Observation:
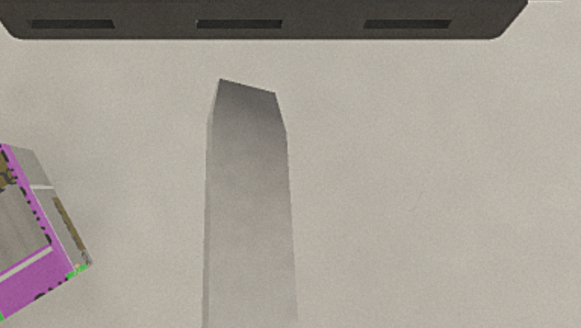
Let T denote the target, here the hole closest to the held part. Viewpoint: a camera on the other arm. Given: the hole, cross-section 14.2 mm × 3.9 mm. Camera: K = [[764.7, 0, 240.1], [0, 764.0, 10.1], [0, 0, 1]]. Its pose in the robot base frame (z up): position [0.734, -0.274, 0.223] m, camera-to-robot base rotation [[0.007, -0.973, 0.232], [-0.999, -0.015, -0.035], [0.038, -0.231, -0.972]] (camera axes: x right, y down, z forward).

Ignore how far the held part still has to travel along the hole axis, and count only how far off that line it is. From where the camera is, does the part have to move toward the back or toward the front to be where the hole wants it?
front
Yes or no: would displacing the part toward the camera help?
Yes
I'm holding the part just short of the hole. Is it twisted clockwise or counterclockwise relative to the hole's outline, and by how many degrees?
Clockwise, 23 degrees.
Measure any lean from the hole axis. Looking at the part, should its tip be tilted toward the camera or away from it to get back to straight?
toward
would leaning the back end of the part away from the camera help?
yes
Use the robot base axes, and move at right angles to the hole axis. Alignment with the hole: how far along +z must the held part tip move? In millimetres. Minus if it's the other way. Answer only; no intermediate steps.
3.4
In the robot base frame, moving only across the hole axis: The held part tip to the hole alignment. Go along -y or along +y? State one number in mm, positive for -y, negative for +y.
-1.3
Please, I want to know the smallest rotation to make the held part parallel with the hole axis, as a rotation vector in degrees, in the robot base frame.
[0, -20, 0]
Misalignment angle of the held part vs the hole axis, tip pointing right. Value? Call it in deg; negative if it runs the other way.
-1
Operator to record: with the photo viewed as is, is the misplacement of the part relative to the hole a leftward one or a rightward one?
Rightward
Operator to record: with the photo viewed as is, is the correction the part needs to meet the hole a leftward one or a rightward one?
Leftward
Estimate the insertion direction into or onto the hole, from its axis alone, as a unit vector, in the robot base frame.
[0.98, 0.00, -0.18]
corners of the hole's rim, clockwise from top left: (195, 20), (282, 20), (281, 28), (196, 28)
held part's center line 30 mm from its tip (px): (249, 259)
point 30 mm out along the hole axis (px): (238, 209)
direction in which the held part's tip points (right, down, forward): [-0.01, -0.72, 0.69]
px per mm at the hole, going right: 6.0
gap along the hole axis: 9.8 mm
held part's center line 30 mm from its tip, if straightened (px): (246, 279)
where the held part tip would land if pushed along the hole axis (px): (246, 32)
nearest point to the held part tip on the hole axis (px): (238, 80)
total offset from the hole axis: 3.7 mm
